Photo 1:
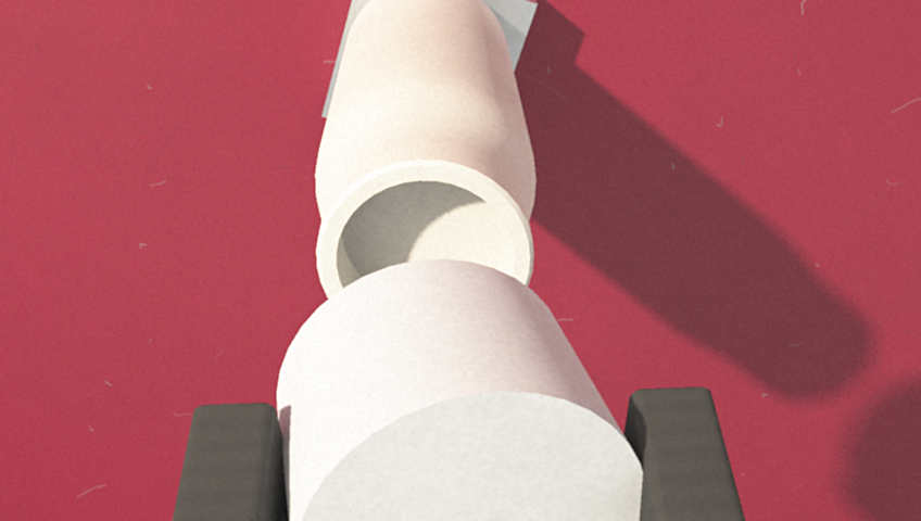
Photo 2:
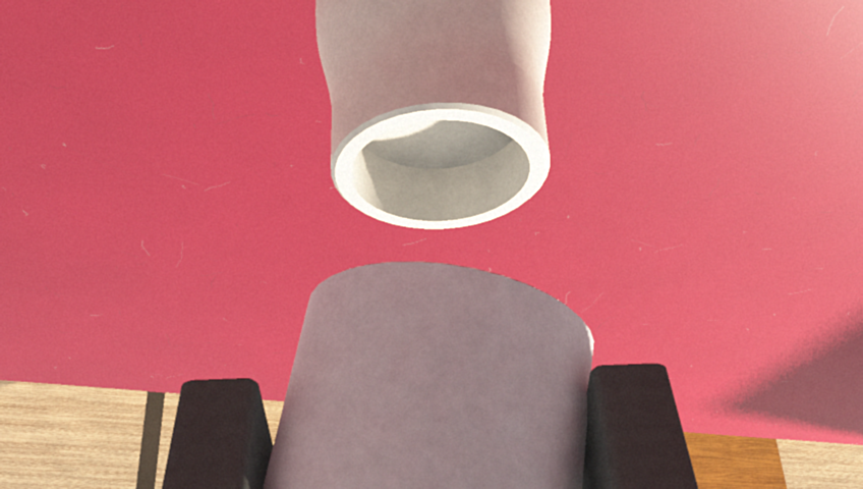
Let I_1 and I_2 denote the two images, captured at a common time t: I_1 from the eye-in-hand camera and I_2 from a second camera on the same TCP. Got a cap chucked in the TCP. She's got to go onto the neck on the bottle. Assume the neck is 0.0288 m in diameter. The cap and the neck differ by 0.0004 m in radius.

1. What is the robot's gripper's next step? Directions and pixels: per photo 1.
Tilt the cap's back end 11° to the left, pivoting on its leading end. Move the cap 3.2 mm nearer to the camera. Then guide it straight on.
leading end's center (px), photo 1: [425, 388]
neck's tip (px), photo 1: [425, 262]
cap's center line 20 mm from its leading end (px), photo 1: [465, 506]
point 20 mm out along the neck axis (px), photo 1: [425, 345]
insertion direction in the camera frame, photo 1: [-0.03, -0.48, 0.88]
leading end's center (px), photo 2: [449, 330]
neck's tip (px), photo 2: [440, 174]
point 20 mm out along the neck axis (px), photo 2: [447, 312]
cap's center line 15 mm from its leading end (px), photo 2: [429, 455]
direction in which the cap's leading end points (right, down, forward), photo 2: [0.16, -0.86, 0.48]
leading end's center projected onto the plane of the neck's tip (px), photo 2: [440, 160]
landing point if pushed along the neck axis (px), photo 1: [426, 283]

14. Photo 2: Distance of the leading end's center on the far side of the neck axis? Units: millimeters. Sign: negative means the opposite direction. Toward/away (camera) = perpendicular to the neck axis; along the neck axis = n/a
-3.2

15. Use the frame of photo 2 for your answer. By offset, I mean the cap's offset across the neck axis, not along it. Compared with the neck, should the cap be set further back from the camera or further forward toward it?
Further back
